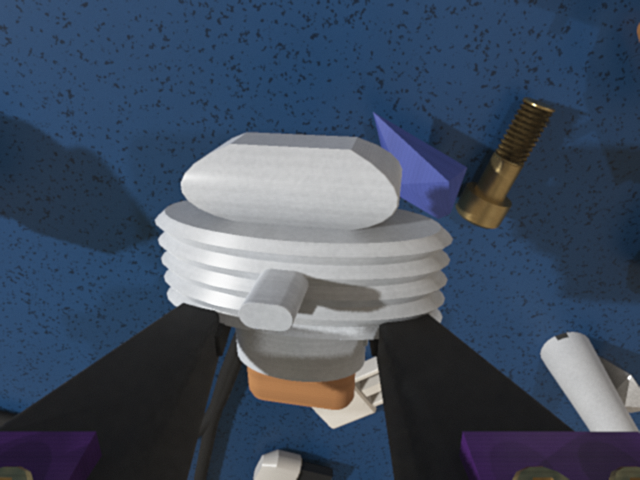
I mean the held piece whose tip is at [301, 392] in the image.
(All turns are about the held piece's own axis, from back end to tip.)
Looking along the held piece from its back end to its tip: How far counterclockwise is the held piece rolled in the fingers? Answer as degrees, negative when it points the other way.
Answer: -11
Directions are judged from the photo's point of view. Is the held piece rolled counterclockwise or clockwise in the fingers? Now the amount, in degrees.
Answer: 11° clockwise
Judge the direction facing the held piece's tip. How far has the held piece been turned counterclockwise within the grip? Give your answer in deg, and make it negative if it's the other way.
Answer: 11
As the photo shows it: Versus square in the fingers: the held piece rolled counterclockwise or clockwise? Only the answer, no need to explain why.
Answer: Clockwise
